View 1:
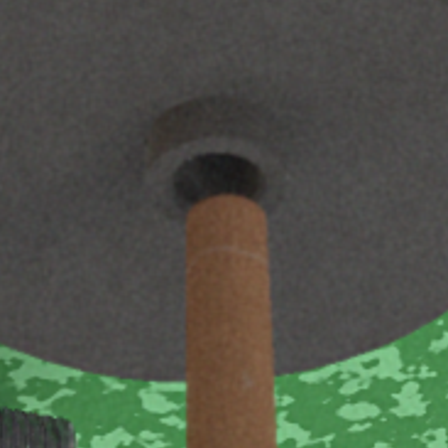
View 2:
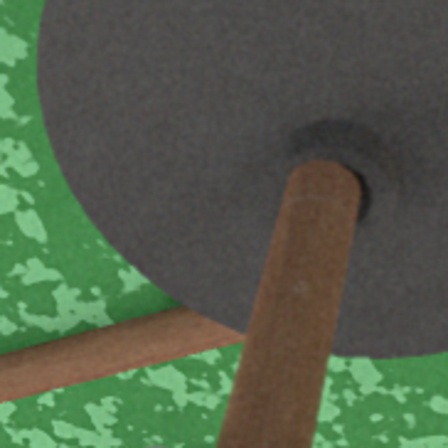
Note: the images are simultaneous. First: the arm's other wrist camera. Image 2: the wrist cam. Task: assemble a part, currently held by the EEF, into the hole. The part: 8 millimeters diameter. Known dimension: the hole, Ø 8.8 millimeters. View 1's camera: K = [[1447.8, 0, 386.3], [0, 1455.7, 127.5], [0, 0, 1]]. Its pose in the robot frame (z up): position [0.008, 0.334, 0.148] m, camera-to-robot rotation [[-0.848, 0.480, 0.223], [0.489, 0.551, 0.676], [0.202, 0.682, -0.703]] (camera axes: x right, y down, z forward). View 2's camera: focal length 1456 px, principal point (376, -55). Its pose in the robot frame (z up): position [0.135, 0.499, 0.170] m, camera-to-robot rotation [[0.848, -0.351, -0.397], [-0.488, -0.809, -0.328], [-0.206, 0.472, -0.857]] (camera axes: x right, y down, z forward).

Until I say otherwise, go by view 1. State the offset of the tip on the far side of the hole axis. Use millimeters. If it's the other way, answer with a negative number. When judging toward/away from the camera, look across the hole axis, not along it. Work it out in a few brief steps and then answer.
View 1: tip at (225, 221), hole at (216, 185)
View 2: tip at (323, 191), hole at (332, 200)
Let g be the gap along the axis, d the offset away from view 1's camera, and s the offset to the right in view 1
s ≈ 0.8 mm
In view 1 it looks 3.6 mm out along the axis: 0.76 g + 0.65 d = 3.6
In view 2 it looks -0.7 mm out along the axis: 0.59 g - 0.8 d + 0.1 s = -0.7
Solving: g = 2.4 mm, d = 2.7 mm
=> 2.7
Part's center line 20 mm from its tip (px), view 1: (230, 394)
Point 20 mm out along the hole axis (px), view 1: (220, 355)
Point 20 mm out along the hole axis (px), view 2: (306, 318)
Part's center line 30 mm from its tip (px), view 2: (279, 384)
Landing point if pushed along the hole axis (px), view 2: (326, 178)
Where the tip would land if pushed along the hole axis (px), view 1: (225, 203)

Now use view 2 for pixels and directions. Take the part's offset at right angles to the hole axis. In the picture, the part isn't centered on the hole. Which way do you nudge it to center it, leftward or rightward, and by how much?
Rightward, 1.1 mm
